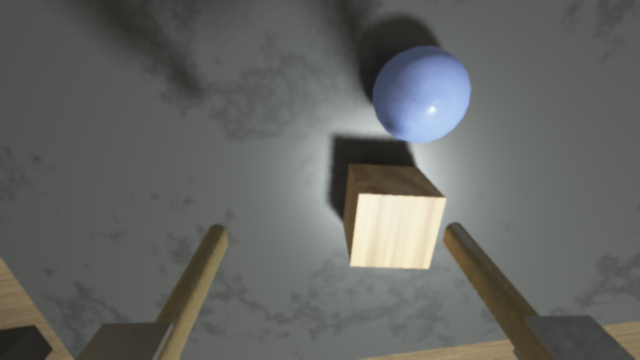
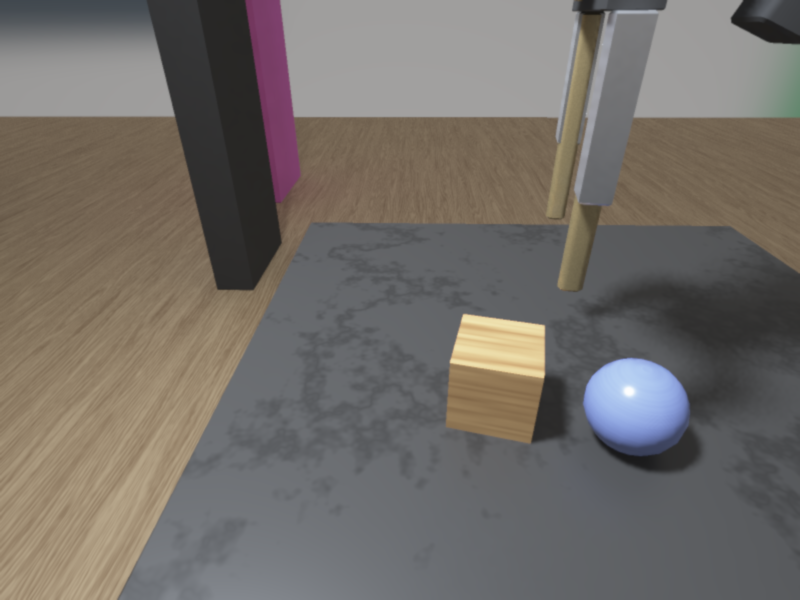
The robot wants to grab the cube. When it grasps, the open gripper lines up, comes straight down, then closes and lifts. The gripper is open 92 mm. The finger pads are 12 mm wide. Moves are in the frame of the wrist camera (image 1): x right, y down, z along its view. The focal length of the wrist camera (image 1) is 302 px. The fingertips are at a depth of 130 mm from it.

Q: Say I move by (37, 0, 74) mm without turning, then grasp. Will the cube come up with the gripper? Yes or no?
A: Yes
